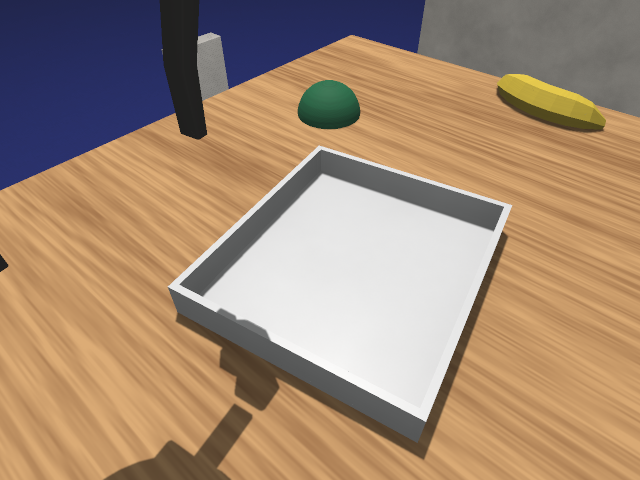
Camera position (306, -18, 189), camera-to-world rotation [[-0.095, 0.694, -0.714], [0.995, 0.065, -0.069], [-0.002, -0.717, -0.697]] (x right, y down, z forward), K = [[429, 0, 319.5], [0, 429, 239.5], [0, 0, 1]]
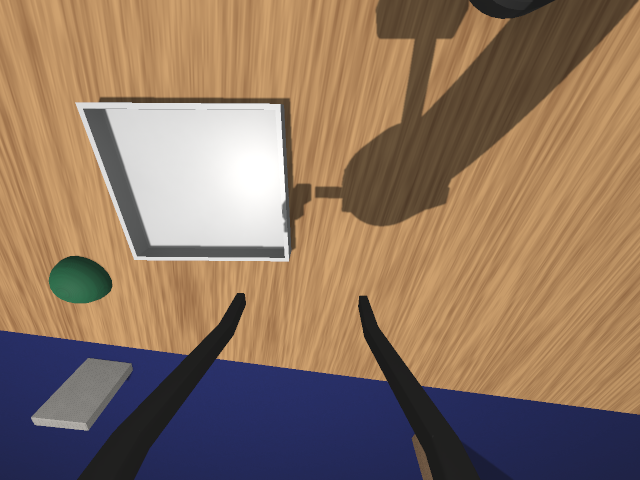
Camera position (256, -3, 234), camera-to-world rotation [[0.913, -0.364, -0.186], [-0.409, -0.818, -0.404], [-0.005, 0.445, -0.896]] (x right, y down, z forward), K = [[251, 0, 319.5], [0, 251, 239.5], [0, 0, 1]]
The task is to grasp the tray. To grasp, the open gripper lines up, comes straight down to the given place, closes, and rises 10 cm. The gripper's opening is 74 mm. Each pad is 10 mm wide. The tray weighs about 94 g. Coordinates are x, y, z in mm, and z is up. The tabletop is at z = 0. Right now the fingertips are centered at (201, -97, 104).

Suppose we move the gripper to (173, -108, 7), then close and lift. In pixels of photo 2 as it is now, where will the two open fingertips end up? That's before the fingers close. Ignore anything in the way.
(253, 253) and (324, 255)

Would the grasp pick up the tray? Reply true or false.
false

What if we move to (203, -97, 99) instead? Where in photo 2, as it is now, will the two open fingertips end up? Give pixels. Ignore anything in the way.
(251, 293) and (361, 295)

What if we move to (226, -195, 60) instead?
(335, 334) and (412, 335)

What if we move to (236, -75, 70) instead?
(284, 229) and (387, 232)

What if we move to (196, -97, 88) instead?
(245, 286) and (349, 288)

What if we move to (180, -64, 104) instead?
(188, 271) and (308, 274)

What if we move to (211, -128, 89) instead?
(285, 311) and (383, 313)

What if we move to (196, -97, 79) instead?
(249, 278) and (348, 280)
